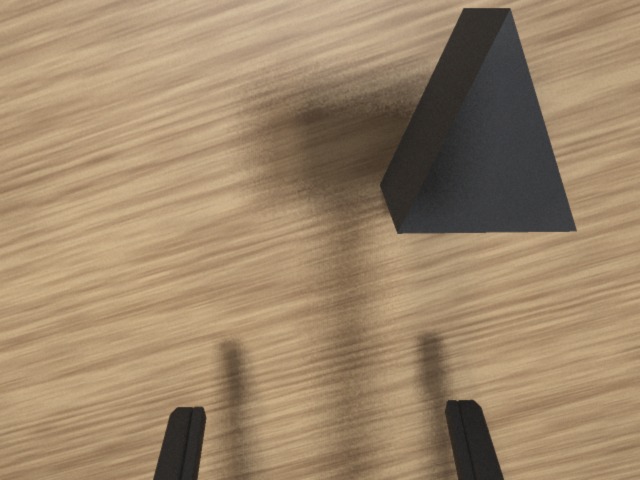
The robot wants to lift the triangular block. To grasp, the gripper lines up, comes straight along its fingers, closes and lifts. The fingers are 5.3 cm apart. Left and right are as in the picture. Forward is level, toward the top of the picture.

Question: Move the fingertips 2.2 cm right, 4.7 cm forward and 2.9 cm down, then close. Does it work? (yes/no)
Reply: no

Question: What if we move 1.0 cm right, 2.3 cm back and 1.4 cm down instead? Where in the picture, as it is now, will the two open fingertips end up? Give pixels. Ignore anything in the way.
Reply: (259, 446) and (464, 441)

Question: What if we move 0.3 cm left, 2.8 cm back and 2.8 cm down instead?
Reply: (218, 429) and (405, 424)
